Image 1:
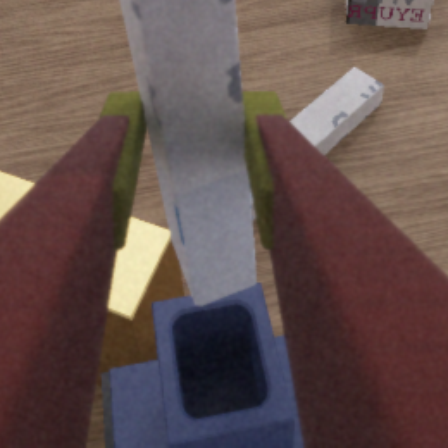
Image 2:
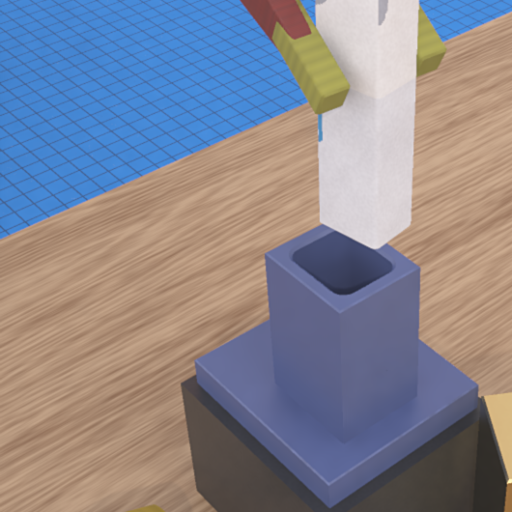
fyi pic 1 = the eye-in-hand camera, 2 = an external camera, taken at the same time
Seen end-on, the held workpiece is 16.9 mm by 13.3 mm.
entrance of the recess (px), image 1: [218, 356]
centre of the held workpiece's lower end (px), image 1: [212, 258]
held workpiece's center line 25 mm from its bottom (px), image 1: [201, 186]
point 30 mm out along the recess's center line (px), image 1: [210, 282]
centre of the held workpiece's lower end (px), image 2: [365, 222]
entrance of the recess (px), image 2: [342, 259]
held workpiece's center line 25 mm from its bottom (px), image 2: [366, 127]
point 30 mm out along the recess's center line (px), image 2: [339, 156]
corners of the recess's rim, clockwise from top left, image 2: [286, 253], [342, 224], [398, 265], [341, 297]
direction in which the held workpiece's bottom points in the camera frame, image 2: [-0.06, 0.80, 0.60]
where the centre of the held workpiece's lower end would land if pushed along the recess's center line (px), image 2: [366, 285]
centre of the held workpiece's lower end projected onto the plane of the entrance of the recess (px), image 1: [217, 303]
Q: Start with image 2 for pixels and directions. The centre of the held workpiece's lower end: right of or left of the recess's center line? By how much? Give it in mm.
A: 5.5 mm right
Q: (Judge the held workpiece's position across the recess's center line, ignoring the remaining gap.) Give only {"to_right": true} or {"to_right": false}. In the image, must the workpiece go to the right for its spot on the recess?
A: {"to_right": false}
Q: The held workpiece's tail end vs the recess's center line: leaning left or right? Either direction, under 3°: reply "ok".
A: ok
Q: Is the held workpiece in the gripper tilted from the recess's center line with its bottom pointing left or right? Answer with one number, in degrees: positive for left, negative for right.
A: 1
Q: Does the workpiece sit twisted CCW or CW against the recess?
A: It sits twisted 10° CCW.
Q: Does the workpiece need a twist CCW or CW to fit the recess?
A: It needs a 10° twist CW.
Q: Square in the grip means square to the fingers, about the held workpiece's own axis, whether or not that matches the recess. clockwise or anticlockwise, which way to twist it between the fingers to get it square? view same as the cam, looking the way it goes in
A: clockwise
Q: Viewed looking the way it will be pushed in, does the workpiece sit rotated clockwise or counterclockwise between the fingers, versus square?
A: counterclockwise
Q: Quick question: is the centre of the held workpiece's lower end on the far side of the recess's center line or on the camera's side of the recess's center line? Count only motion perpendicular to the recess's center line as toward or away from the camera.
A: camera's side
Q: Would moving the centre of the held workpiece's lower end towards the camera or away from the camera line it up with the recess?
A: away
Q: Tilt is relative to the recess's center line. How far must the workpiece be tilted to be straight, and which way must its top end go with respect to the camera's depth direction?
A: 2 degrees, top end toward the camera
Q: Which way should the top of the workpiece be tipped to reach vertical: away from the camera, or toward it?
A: toward
